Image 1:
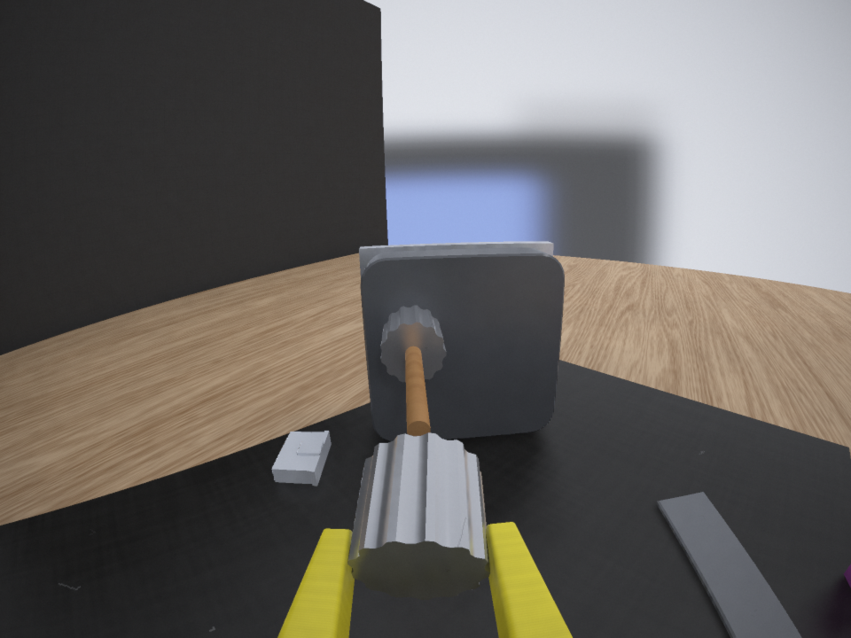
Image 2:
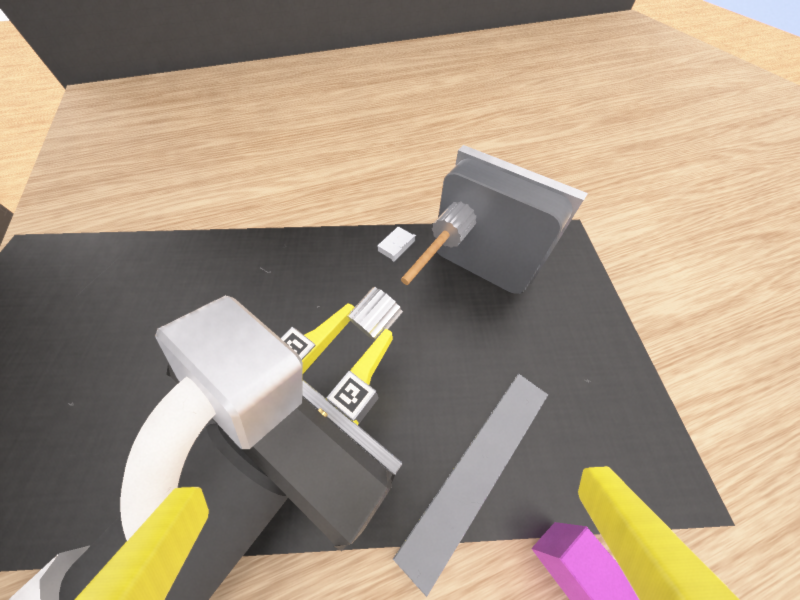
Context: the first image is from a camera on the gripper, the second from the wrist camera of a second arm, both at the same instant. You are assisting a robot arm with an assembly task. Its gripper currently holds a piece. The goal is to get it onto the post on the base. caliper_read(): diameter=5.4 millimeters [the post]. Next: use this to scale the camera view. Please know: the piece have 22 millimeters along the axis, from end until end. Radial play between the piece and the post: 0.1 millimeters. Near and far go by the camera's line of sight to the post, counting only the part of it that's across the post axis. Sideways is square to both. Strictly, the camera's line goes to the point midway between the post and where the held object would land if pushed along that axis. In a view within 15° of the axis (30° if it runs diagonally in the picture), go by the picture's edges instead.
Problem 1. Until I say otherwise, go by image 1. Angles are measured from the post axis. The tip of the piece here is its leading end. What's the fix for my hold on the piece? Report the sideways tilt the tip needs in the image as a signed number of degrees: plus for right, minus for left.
-5°
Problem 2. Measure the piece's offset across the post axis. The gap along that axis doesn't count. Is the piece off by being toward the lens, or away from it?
Toward the lens, 1.3 mm.
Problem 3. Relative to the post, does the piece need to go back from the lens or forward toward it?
Back from the lens, 1.3 mm.
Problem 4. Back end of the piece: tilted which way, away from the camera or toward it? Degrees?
Away from the camera, 12°
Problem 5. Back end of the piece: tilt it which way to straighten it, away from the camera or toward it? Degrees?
Toward the camera, 12°
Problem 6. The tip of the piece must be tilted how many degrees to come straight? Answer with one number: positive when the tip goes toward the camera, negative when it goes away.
-12°
